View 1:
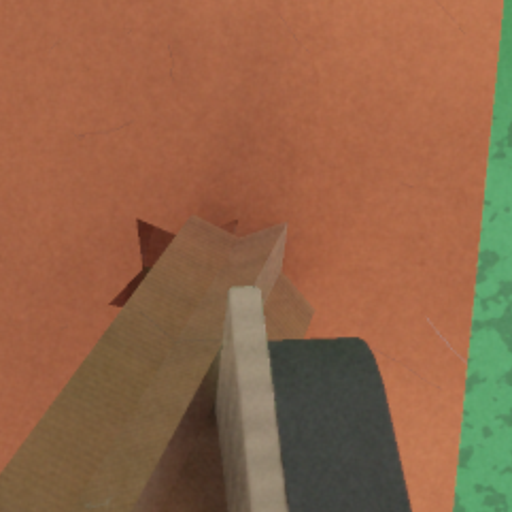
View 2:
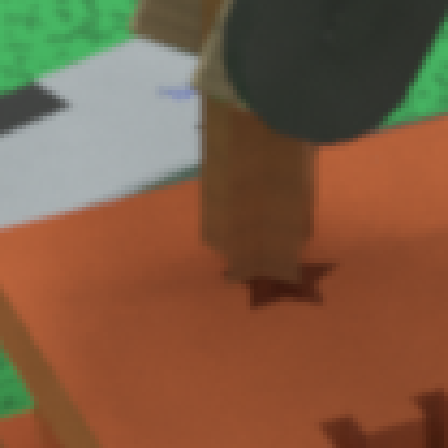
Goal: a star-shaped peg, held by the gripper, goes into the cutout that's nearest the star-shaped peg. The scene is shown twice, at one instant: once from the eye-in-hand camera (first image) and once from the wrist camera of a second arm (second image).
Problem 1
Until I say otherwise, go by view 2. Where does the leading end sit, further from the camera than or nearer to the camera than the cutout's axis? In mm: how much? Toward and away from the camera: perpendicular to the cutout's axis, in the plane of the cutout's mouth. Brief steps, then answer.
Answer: View 2: leading end at x=258, y=251, cutout at x=282, y=279
View 1: leading end at x=238, y=279, cutout at x=186, y=282
Let g be the gap along the axis, d the offset away from view 2's camera, and s the offset to the right in view 2
s ≈ -2.0 mm
In view 2 it looks 2.6 mm out along the axis: 0.83 g + 0.56 d = 2.6
In view 1 it looks 3.4 mm across the axis (right is positive): 0.98 d - 0.21 s = 3.4
Solving: g = 1.1 mm, d = 3.0 mm
=> further, 3.0 mm
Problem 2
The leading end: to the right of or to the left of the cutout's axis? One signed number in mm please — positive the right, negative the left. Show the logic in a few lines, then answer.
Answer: Leading end at x=258, y=251, cutout at x=282, y=279
Gap along the axis ≈ 1.0 mm
Pushed straight in, it lands at x=259, y=261
Its miss has a component of 21.9 px to the left
Scale that way ≈ 11.14 px/mm
Offset = 21.9 / 11.14 = 2.0 mm
=> -2.0
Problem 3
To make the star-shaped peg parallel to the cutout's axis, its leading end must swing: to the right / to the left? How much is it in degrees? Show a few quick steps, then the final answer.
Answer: Leading end at x=258, y=251
10 mm back along its center line: x=260, y=169
If it were straight, that would be at x=254, y=157
The difference has a component of 6.4 px to the right
At about 11.38 px/mm, that's 6.4 / 11.38 = 0.6 mm
Its tail end leans asin(0.6 / 10) = 3° that way, so its leading end points to the left
=> right, 3°
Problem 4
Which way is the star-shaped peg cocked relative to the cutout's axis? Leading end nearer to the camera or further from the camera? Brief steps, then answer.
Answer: If it were straight, the star-shaped peg would be seen about 57° from end-on
It's seen about 47° from end-on
Its tail end leans 57 - 47 = 10° nearer to the camera, so its leading end points further from the camera
=> further
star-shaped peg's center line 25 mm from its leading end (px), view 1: x=132, y=465
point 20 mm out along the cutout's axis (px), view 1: x=161, y=428
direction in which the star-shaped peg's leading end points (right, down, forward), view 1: [0.31, -0.41, 0.86]
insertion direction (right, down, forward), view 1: [0.13, -0.44, 0.89]
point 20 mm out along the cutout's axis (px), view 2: x=273, y=86
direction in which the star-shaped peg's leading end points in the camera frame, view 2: [-0.07, 0.72, 0.69]
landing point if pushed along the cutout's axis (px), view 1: x=239, y=273
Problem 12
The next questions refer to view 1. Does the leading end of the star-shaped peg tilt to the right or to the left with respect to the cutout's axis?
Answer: right
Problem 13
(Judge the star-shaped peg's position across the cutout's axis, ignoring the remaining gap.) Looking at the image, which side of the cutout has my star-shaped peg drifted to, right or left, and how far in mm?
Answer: Right, 3.5 mm
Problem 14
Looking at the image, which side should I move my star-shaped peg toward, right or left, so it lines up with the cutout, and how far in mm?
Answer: Left, 3.5 mm
